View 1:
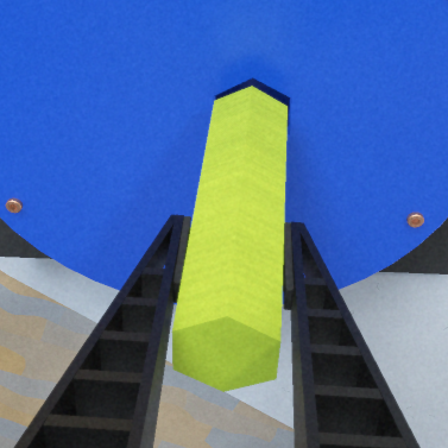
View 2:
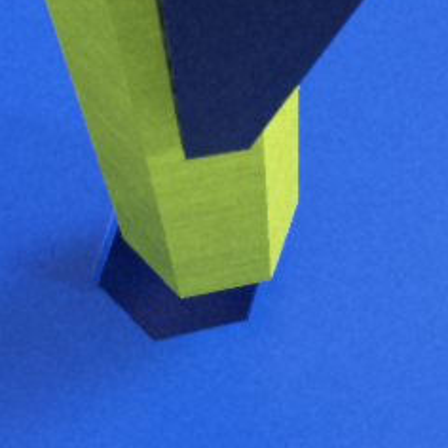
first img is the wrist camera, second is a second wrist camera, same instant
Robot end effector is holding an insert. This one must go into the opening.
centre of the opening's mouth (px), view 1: [252, 116]
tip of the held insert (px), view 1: [249, 120]
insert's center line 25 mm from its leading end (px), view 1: [242, 191]
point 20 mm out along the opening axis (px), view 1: [248, 164]
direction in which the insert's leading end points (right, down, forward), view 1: [0.08, -0.55, 0.83]
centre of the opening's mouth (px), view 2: [180, 257]
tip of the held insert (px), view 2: [210, 219]
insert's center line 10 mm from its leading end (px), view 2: [203, 177]
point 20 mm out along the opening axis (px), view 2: [174, 178]
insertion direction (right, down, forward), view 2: [0.11, 0.42, 0.90]
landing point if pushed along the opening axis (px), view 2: [210, 247]
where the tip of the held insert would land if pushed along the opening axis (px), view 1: [251, 103]
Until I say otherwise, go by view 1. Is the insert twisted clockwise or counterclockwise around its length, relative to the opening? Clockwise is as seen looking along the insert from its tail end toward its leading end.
clockwise
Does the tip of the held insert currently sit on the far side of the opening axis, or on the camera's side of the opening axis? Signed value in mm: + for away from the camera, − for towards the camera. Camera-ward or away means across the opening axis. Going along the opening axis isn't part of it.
-3.7
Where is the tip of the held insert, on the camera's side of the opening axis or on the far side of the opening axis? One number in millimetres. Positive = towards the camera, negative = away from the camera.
3.7
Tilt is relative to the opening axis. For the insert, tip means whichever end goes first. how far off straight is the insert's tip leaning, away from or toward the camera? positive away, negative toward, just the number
-3°
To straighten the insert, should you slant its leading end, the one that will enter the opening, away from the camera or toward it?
away
